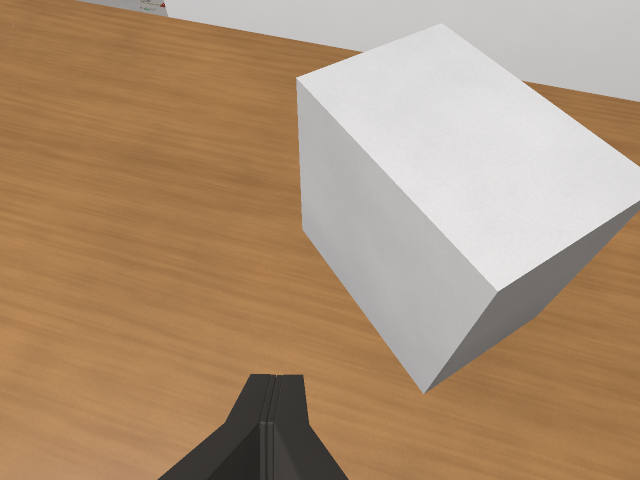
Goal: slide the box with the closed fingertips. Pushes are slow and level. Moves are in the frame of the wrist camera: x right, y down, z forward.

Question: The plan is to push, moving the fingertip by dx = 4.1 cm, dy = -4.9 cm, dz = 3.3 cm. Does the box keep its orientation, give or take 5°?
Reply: Yes

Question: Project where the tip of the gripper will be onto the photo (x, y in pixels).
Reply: (413, 220)

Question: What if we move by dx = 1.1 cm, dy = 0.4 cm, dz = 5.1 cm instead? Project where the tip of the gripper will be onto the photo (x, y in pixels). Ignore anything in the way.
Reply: (320, 368)

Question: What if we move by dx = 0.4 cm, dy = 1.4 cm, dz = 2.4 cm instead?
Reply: (299, 427)
